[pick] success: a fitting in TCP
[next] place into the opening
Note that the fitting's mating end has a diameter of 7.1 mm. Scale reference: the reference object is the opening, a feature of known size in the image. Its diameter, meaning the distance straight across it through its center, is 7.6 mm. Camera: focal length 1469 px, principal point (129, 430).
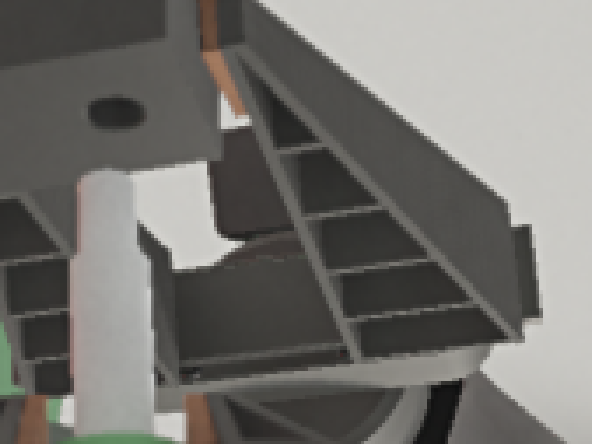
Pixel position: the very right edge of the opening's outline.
(144, 114)
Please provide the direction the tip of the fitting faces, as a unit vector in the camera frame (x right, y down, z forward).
[-0.04, -0.94, 0.34]
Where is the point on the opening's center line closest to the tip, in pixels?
(116, 187)
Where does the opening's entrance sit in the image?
(115, 114)
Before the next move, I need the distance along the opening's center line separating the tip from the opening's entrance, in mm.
10.5
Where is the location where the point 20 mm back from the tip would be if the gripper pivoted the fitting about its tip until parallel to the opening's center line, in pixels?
(107, 332)
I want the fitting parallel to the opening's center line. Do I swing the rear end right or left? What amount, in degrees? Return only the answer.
1 degree left
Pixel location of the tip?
(106, 184)
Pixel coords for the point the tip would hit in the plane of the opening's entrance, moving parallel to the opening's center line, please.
(105, 110)
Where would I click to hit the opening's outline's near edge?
(114, 98)
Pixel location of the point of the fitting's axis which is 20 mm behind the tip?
(111, 332)
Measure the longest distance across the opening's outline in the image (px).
59
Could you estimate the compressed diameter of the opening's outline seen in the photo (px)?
32
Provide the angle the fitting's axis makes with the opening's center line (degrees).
1
